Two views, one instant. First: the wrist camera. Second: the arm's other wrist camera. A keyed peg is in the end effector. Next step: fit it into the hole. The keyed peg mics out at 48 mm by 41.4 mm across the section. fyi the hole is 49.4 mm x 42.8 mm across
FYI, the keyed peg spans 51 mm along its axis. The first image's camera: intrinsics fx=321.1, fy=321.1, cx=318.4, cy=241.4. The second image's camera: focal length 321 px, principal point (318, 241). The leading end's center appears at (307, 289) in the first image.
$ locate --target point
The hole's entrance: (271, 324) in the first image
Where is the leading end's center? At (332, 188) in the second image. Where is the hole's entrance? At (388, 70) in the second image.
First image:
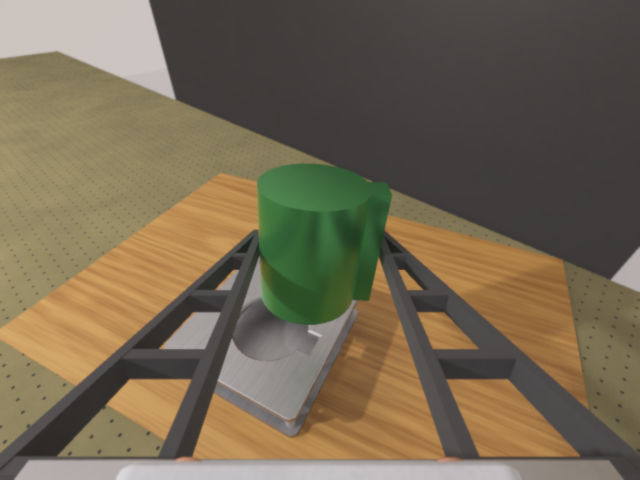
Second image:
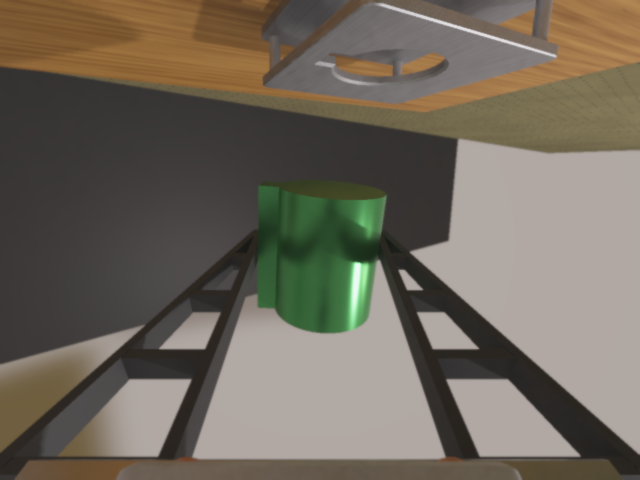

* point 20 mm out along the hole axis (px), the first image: (267, 302)
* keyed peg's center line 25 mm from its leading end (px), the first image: (310, 243)
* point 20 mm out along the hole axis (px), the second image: (385, 123)
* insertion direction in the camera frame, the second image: [0.01, -0.98, -0.21]
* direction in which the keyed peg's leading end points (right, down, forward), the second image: [0.07, -0.94, -0.32]
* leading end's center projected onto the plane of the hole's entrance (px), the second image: (334, 58)
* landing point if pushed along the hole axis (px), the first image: (308, 345)
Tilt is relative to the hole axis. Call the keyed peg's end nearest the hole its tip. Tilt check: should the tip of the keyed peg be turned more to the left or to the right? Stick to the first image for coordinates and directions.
right
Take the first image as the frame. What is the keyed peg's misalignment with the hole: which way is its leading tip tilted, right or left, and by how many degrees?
Left, 5 degrees
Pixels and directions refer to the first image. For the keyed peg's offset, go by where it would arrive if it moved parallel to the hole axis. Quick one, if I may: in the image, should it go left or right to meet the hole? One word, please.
left
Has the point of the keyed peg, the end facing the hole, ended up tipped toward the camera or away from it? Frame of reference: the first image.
Toward the camera
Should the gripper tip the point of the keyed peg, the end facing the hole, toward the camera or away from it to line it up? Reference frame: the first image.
Away from it
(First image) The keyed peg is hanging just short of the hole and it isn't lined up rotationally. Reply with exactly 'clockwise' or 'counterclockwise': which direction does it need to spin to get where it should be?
clockwise
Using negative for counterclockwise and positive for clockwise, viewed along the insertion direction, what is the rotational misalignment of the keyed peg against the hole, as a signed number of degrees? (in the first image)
-27°
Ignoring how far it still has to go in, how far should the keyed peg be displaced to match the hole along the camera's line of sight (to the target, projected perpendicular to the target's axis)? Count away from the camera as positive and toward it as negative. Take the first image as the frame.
+16.0 mm
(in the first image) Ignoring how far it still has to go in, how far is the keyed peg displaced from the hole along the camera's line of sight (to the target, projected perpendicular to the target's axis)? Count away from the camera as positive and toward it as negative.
-16.0 mm
